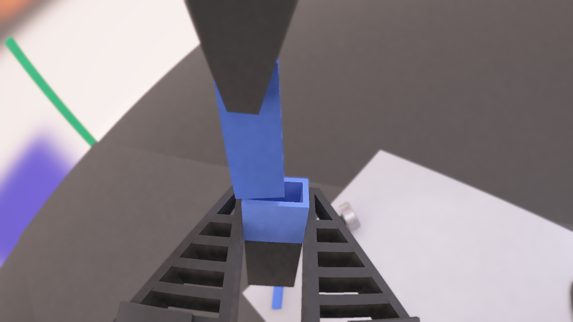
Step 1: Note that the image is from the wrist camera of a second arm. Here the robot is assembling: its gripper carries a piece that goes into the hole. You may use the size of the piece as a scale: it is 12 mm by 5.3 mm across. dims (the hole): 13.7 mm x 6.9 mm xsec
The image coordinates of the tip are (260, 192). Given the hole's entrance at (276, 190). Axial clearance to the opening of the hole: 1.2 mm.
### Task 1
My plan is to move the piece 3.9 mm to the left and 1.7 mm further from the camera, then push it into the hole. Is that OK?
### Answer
Not yet. That move goes the wrong way. Swing the piece's rear end 5.2° to the right and 3.5° nearer to the camera, pivoting on its tip. Twist it 2.4° clockwise, as seen from its rear end. Shift the piece 3.9 mm to the right and 1.7 mm further from the camera. Then slide it straight in.
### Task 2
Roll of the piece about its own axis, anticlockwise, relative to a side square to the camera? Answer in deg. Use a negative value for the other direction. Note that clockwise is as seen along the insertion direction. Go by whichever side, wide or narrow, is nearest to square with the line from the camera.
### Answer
-6.9
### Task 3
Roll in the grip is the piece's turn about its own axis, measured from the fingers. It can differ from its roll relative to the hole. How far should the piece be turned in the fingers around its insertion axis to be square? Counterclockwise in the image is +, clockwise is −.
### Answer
-2.9°
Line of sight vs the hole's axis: 41.9°
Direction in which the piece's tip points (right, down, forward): [0.04, 0.77, 0.63]
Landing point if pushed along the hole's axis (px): (260, 195)
